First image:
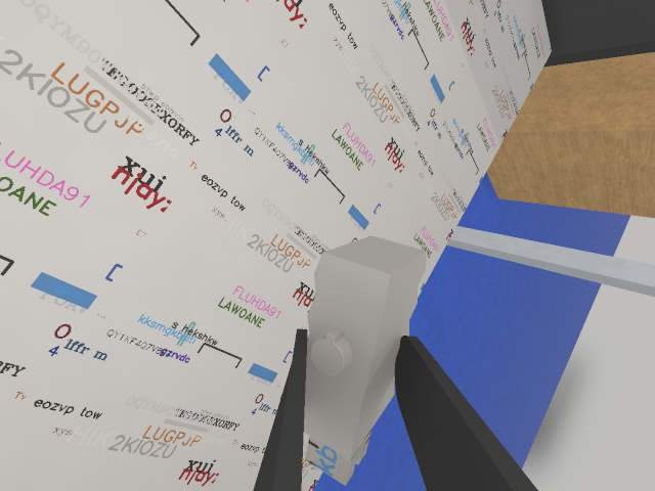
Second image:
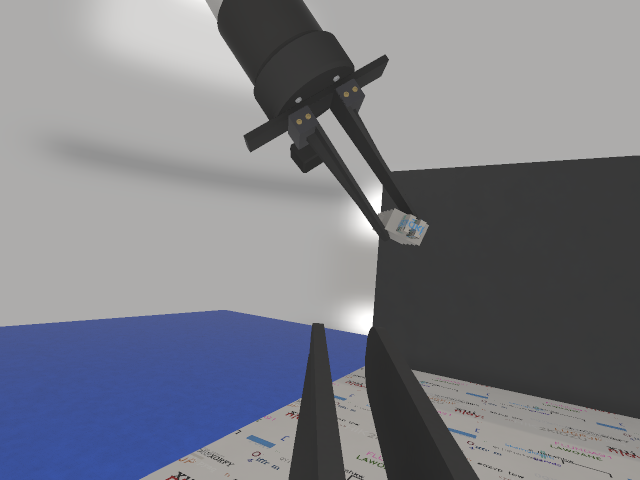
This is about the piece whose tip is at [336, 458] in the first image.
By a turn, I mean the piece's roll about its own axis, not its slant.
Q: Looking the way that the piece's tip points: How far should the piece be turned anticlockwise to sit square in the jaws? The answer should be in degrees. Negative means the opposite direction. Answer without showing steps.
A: +32
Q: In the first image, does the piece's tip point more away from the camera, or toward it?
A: away
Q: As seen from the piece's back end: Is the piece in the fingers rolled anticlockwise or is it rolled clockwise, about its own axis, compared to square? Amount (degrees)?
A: 32° clockwise
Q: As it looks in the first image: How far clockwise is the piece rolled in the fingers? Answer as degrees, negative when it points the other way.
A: +32
